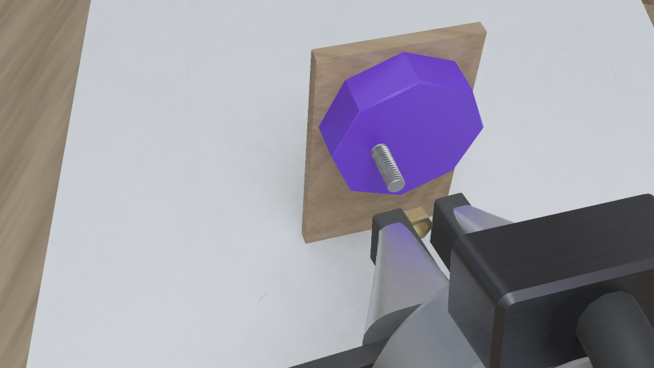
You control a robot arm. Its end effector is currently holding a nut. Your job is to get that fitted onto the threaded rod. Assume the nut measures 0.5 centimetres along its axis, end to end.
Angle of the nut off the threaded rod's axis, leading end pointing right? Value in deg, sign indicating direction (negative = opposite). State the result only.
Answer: -6

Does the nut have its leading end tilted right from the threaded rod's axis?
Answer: no

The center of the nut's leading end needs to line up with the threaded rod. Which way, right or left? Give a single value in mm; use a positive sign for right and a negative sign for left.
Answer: +0.5

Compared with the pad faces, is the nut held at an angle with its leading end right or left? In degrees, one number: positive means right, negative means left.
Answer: -3

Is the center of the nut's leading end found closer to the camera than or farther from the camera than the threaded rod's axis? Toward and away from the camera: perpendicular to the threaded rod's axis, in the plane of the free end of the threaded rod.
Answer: farther

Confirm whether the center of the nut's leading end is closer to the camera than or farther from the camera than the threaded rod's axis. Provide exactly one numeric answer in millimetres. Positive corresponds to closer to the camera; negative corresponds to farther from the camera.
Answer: -1.2

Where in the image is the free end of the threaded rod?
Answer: (396, 186)

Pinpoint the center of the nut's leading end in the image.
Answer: (410, 218)

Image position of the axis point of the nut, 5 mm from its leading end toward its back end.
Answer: (417, 230)

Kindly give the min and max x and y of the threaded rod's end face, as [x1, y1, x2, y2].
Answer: [388, 180, 405, 192]

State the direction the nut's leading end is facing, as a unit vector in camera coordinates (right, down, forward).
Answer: [-0.40, -0.69, 0.61]

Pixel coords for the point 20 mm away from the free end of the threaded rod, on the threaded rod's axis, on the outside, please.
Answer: (420, 234)

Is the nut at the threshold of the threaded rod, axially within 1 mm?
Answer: no

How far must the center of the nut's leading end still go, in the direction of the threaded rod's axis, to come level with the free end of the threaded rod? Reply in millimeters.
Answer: 12.3 mm

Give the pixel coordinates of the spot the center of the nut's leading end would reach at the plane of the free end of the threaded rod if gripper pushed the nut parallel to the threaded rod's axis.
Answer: (396, 189)

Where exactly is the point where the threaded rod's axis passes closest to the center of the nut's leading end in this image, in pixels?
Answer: (410, 215)

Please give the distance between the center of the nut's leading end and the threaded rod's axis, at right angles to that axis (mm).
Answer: 1.3 mm
